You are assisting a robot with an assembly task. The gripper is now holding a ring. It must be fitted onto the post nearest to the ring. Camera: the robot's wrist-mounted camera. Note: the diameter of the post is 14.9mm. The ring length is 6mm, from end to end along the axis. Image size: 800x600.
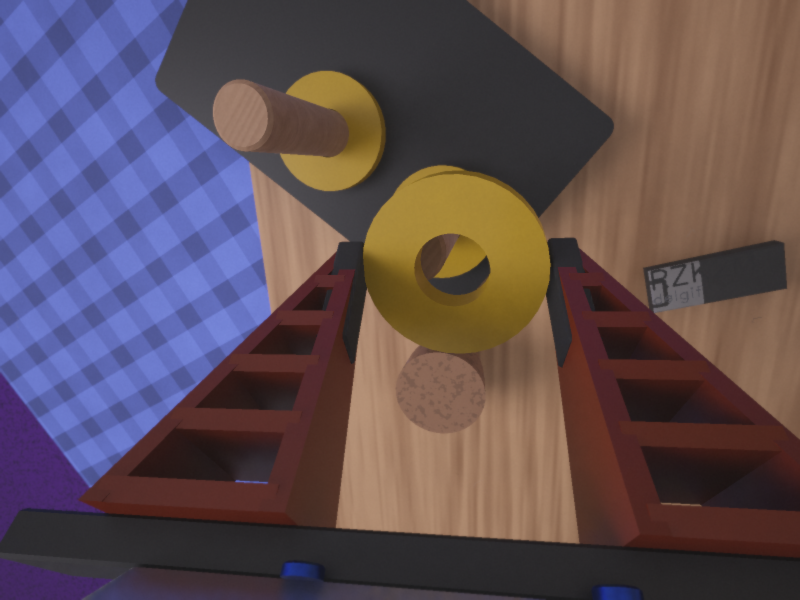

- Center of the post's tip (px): (412, 252)
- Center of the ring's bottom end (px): (455, 261)
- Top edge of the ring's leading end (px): (458, 170)
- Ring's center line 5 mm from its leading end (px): (452, 268)
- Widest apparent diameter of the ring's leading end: 177 px
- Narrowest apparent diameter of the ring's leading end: 168 px
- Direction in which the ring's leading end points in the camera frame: [0.25, -0.39, 0.89]
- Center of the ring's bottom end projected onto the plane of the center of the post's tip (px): (457, 258)
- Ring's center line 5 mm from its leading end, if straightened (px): (453, 266)
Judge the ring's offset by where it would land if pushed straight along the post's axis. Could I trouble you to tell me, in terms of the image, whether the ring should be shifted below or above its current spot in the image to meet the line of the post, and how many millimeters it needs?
Above, 1.0 mm
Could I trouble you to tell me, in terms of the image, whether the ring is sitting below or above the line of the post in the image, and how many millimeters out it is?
Below, 1.0 mm
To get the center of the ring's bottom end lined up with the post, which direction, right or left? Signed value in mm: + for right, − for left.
-9.9
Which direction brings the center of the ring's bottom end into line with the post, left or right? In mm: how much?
Left, 9.9 mm
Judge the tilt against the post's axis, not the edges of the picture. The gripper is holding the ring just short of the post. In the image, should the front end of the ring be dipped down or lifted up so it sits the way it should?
down
